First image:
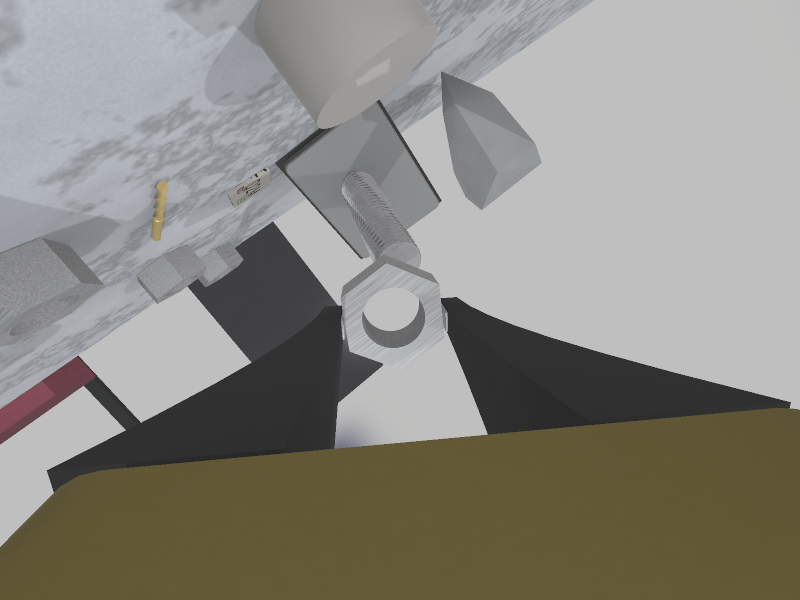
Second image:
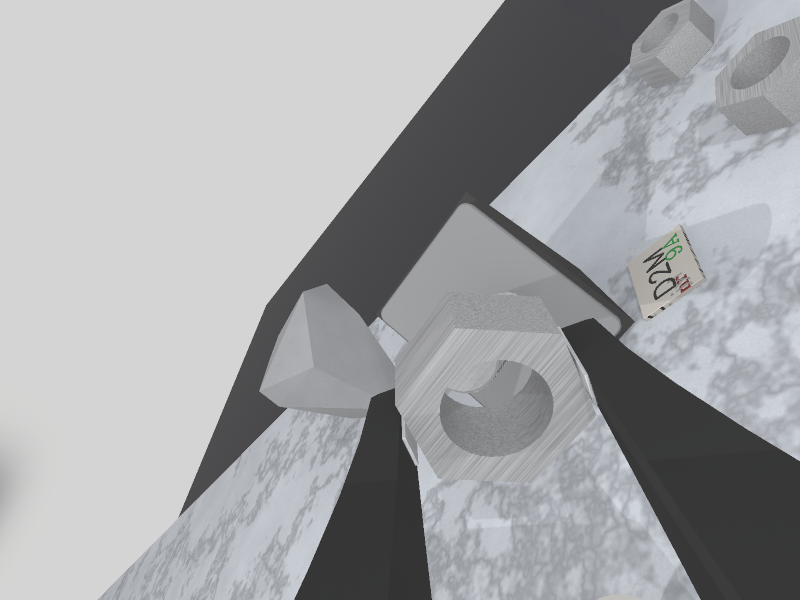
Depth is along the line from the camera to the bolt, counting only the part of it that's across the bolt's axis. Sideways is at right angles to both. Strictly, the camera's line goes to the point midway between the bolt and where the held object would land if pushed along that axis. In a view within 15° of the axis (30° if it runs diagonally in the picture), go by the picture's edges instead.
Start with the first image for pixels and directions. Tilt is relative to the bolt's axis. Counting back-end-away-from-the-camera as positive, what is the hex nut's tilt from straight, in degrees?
-26 degrees

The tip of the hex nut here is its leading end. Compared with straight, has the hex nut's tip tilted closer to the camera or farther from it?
Farther from the camera.

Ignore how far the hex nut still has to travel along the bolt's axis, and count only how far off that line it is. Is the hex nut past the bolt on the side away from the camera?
No

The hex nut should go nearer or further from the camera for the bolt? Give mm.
Further, 4 mm.

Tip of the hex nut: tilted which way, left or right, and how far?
2° to the right

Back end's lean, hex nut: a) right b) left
b

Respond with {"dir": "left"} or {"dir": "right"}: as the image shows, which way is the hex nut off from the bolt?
{"dir": "left"}

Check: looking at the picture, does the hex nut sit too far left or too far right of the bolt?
Too far left

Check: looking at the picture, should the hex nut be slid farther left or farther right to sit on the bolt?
Farther right
